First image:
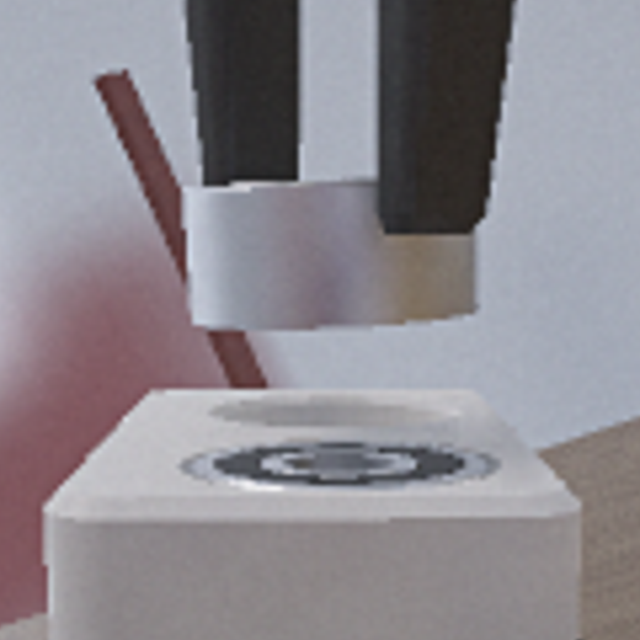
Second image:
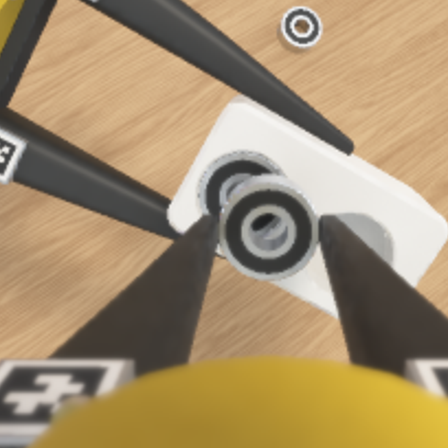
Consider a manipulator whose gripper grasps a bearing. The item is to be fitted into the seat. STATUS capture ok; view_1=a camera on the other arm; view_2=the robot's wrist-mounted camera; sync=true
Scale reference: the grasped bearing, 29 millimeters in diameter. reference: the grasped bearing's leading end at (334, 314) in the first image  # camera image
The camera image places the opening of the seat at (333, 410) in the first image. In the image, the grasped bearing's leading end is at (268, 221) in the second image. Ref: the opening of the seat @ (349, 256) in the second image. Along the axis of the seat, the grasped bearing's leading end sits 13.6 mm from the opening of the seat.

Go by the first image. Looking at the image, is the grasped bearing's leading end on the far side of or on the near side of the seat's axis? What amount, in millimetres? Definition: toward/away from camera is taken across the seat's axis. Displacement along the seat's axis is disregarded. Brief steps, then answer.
The first image: leading end at (334, 314), seat at (333, 410)
The second image: leading end at (268, 221), seat at (349, 256)
Let g be the gap along the axis, d the offset away from the first image's camera, and s the offset to the right in the first image
s ≈ 0.1 mm
In the first image it looks 9.6 mm out along the axis: 0.99 g + 0.13 d = 9.6
In the second image it looks -18.4 mm out along the axis: 0.35 g + 0.75 d + 0.56 s = -18.4
Solving: g = 13.8 mm, d = -31.0 mm
Final answer: Near side, 31.0 mm

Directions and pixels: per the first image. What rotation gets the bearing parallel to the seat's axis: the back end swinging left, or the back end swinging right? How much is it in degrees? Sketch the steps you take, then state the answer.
Leading end at (334, 314)
10 mm back along its center line: (330, 212)
If it were straight, that would be at (334, 212)
The difference has a component of 3.7 px left
At about 10.08 px/mm, that's 3.7 / 10.08 = 0.4 mm
Its back end leans asin(0.4 / 10) = 2° that way, so its leading end points right
Final answer: Right, 2°
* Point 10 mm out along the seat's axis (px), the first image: (333, 328)
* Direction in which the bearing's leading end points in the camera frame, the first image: [0.04, 0.96, 0.26]
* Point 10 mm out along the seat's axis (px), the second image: (353, 267)
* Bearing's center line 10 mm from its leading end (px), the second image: (268, 229)
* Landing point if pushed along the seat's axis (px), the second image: (268, 210)
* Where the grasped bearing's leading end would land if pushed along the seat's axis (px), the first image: (334, 448)
